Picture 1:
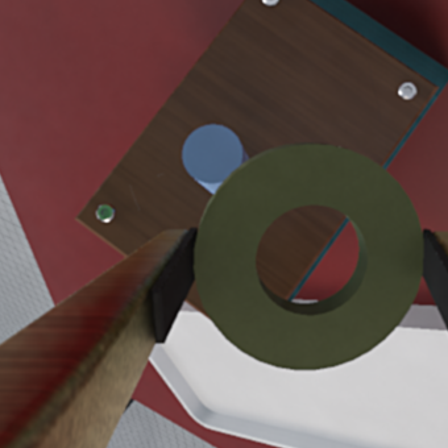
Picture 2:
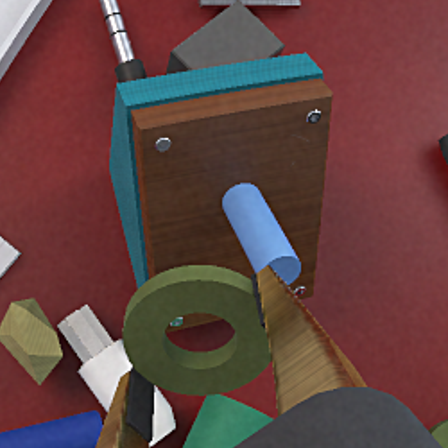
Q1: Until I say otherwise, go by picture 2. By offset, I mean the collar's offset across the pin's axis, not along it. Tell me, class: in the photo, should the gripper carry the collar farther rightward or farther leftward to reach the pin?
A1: It should carry it farther rightward.
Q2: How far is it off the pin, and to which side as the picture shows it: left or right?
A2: 21.6 mm to the left
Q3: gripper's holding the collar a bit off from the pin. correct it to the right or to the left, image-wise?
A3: to the right
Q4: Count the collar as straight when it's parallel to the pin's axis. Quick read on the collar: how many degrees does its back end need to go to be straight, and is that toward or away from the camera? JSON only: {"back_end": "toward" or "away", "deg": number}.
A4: {"back_end": "away", "deg": 13}
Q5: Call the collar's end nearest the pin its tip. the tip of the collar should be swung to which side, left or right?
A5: left
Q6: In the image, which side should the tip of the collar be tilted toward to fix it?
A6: Left
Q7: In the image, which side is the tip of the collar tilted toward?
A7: Right
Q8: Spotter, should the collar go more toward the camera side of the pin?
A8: No
